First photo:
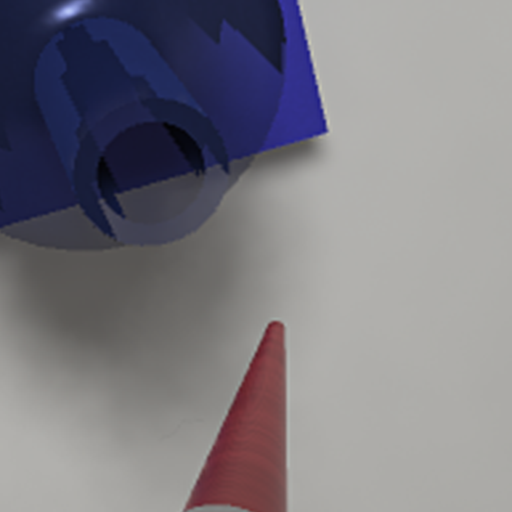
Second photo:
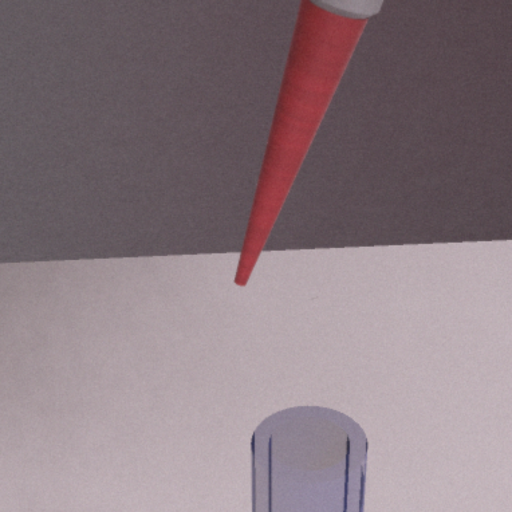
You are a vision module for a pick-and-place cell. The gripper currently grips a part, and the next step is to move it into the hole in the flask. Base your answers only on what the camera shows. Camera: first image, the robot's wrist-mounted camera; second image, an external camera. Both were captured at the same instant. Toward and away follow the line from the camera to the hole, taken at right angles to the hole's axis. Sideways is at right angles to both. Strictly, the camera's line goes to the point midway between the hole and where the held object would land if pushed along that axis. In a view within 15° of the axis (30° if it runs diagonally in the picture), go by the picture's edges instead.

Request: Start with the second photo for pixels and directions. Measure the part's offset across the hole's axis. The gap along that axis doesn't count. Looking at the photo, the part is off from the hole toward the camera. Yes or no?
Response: No
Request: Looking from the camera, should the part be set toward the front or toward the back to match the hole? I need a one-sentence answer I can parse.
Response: It should be set toward the front.
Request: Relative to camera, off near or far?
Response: Far
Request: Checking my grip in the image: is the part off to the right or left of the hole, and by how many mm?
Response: Left, 9.3 mm
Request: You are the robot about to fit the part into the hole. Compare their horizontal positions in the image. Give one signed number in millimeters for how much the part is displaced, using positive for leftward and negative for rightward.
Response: +9.3 mm
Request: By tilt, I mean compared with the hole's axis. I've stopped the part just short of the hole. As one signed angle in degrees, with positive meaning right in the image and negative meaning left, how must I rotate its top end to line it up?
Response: -18°
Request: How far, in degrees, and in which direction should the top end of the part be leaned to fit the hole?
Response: 18° to the left
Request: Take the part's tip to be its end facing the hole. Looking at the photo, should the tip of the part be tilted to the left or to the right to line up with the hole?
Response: To the right.
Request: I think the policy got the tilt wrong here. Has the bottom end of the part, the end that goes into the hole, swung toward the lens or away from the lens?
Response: toward
